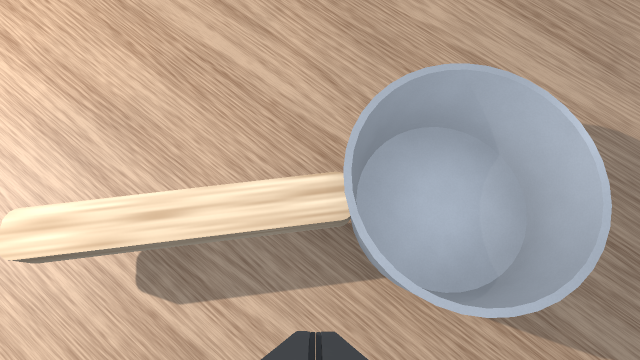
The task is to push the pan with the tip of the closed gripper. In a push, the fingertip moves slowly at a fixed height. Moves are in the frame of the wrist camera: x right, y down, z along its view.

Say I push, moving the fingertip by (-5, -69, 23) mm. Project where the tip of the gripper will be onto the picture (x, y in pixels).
(305, 169)

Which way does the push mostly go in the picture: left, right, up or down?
up

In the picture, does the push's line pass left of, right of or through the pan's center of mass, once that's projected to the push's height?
Left of it

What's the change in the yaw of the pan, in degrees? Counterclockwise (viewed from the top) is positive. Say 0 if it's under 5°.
-23

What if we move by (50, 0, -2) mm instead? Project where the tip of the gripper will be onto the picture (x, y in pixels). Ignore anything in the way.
(440, 341)

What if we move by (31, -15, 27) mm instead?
(382, 284)
